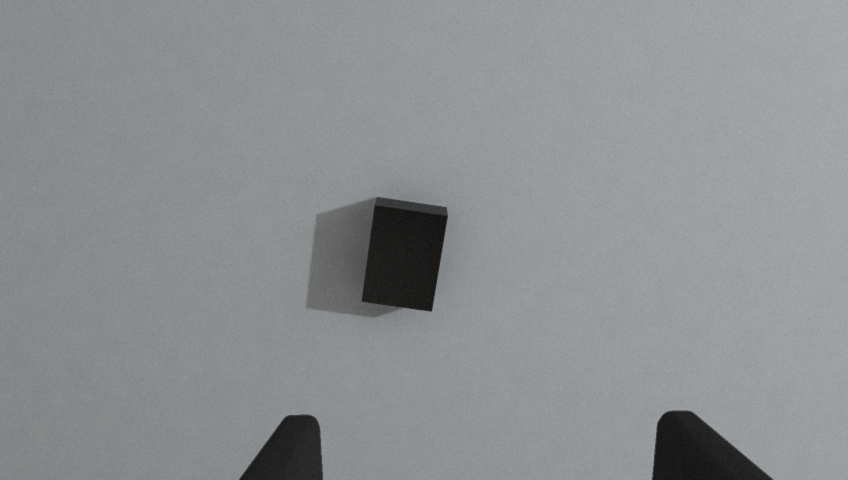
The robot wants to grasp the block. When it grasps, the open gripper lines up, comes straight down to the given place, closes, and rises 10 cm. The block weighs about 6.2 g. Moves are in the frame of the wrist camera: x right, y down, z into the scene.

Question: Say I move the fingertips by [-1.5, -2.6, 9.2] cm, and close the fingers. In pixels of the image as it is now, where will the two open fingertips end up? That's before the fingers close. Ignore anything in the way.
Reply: [316, 275] and [503, 273]

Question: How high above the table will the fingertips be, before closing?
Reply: 0.8 cm

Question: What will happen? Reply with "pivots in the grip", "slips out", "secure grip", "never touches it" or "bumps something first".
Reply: secure grip
